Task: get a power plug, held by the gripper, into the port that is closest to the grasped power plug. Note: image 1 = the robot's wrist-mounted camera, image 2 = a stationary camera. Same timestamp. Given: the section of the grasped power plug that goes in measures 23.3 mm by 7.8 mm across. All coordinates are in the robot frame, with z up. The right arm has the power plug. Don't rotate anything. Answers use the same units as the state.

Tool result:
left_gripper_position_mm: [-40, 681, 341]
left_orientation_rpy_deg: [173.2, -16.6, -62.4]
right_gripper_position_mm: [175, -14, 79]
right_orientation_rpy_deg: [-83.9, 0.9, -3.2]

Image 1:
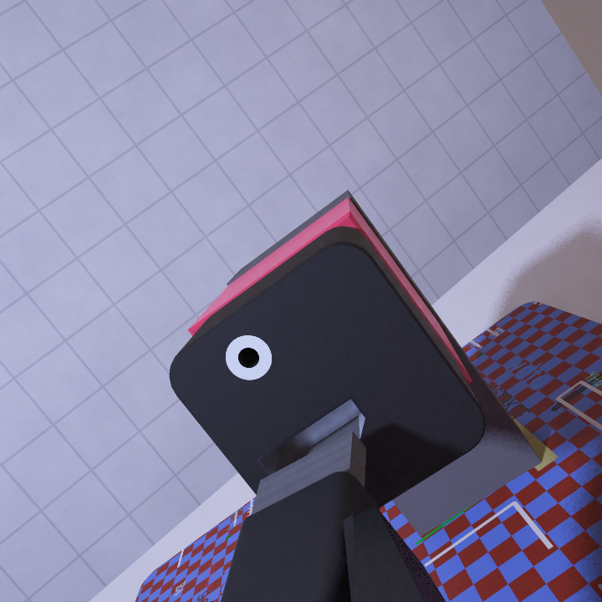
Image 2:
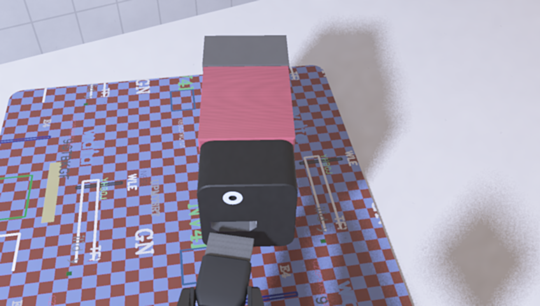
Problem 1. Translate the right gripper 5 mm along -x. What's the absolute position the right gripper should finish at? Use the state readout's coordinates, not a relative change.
[170, -14, 79]
